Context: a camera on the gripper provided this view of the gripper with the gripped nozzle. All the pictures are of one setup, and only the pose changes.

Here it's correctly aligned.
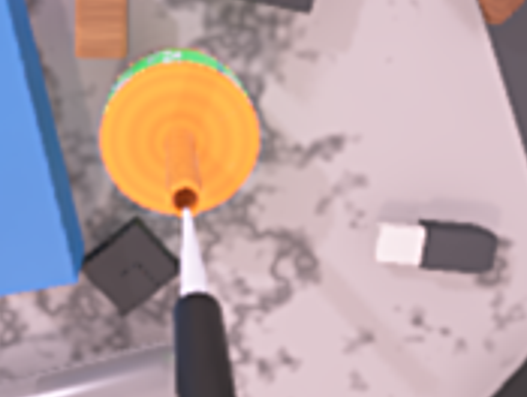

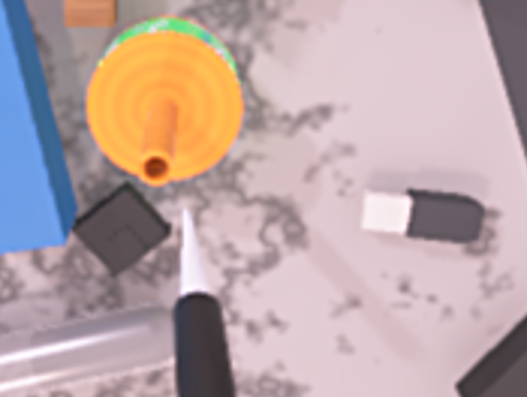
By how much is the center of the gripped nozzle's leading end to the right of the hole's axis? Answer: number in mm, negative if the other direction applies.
9.9
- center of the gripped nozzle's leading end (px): (186, 211)
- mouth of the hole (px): (156, 168)
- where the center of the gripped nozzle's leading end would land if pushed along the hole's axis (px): (187, 187)
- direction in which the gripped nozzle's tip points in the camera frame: [0.06, -0.24, 0.97]
